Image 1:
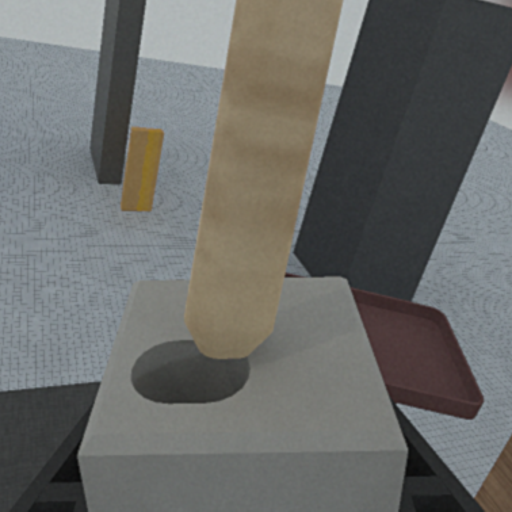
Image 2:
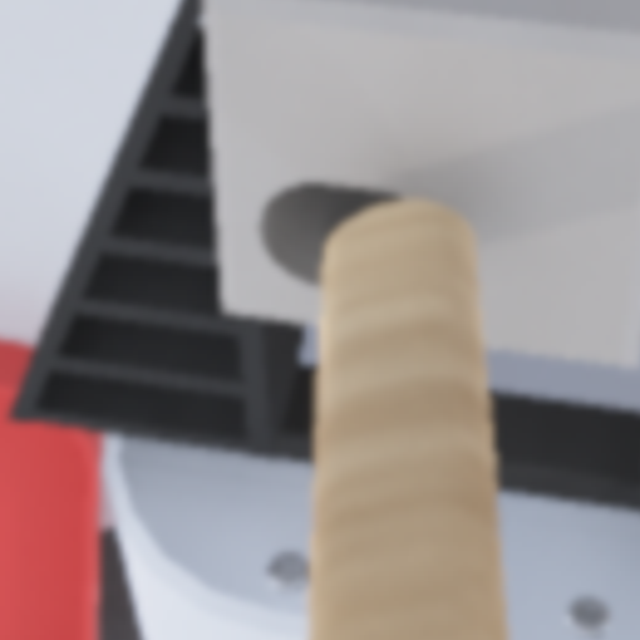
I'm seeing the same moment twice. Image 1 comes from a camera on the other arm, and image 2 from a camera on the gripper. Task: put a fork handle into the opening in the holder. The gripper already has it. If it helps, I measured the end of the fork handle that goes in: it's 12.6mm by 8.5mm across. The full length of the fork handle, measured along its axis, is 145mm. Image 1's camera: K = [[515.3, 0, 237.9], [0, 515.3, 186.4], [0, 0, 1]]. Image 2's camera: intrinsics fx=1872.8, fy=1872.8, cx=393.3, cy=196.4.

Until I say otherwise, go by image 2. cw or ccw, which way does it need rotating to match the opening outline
cw
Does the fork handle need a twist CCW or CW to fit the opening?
It needs a 16° twist CW.
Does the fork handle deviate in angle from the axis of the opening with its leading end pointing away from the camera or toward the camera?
away
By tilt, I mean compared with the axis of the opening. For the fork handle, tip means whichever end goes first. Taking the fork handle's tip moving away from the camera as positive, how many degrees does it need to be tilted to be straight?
-11°
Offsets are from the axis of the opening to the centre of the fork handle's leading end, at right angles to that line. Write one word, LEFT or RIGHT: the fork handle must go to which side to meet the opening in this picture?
LEFT
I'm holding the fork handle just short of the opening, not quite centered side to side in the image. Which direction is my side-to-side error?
Rightward.
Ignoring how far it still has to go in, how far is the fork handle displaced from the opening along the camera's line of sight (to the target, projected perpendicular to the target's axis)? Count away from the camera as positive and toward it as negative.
-3.9 mm
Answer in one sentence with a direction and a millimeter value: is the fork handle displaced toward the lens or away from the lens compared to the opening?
It is displaced 3.9 mm toward the lens.
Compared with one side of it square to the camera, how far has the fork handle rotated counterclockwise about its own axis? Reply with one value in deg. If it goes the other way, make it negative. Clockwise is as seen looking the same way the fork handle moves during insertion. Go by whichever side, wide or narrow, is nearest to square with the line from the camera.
14
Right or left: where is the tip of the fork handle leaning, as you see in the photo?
left
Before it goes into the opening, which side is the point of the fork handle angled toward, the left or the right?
It's angled toward the left.
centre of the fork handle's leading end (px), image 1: [224, 347]
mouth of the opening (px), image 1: [190, 369]
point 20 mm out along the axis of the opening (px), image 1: [182, 238]
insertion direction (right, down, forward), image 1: [0.02, 0.92, 0.39]
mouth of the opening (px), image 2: [349, 240]
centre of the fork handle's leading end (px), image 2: [399, 227]
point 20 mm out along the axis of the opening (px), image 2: [297, 403]
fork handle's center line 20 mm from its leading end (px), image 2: [402, 367]
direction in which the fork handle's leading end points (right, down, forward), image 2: [-0.01, -0.51, 0.86]
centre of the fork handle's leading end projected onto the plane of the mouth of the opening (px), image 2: [401, 220]
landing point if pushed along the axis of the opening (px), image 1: [224, 353]
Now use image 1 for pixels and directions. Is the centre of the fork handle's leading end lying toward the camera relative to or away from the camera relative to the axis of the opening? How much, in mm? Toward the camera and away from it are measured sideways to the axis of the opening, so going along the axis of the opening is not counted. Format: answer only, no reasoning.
2.6 mm away
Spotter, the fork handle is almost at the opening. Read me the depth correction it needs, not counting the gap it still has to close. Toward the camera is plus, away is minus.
+2.6 mm
